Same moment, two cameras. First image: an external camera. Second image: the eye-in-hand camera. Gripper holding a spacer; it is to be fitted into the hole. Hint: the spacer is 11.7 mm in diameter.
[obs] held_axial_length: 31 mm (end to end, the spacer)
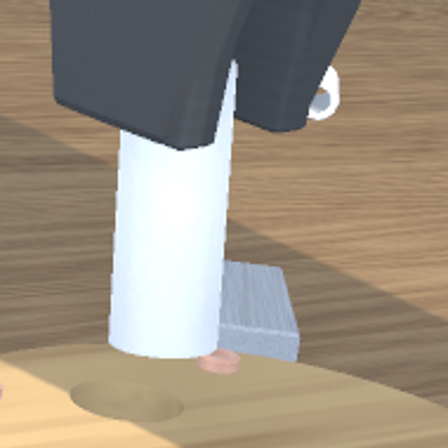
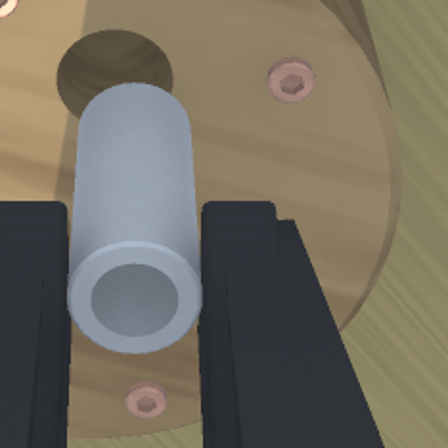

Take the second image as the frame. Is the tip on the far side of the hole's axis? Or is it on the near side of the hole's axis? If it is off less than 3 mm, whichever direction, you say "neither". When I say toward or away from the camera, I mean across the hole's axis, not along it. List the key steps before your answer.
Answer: The second image: tip at (134, 133), hole at (114, 80)
The first image: tip at (162, 343), hole at (126, 400)
Let g be the gap along the axis, d the offset away from the second image's camera, and s the offset to the right in the second image
s ≈ 2.1 mm
In the second image it looks 5.4 mm out along the axis: 0.51 g + 0.86 d - 0.01 s = 5.4
In the first image it looks 6.7 mm out along the axis: 0.94 g - 0.19 d + 0.28 s = 6.7
Solving: g = 6.9 mm, d = 2.2 mm
So: neither
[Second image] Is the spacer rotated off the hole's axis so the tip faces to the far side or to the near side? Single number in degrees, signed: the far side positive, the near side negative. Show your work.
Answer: Tip at (134, 133)
30 mm back along its center line: (134, 295)
If it were straight, that would be at (134, 320)
The difference has a component of 23.8 px to the near side
At about 8.96 px/mm, that's 23.8 / 8.96 = 2.7 mm
Its rear end leans asin(2.7 / 30) = 5° that way, so its tip points to the far side
So: 5
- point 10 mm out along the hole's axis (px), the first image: (138, 313)
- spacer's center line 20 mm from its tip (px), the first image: (174, 160)
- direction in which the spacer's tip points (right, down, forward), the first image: [-0.07, 0.97, 0.24]
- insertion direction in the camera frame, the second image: [0.01, -0.54, 0.84]
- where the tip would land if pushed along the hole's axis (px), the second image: (134, 98)
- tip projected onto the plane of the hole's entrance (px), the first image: (154, 402)
